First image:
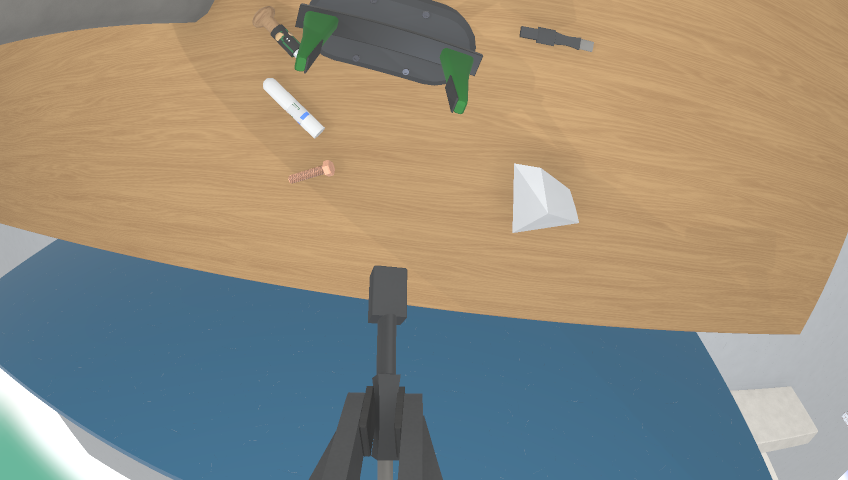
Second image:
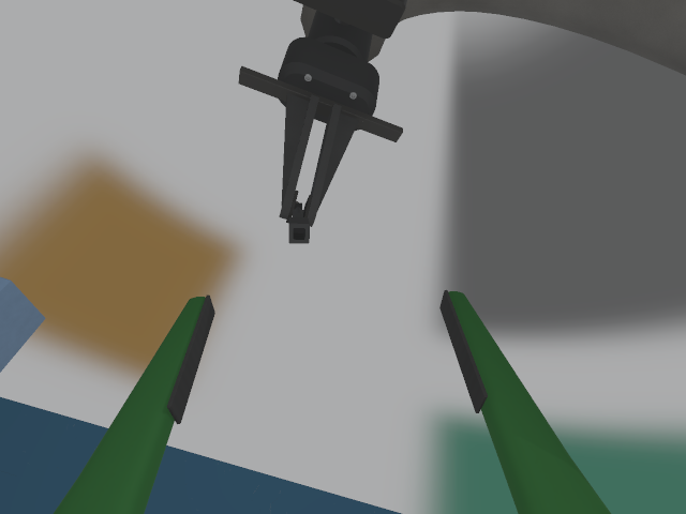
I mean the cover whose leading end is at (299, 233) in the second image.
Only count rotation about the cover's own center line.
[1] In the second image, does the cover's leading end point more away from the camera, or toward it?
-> toward
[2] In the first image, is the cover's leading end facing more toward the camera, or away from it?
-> away
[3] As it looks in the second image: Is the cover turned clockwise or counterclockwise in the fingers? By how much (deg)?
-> counterclockwise, 15.7°
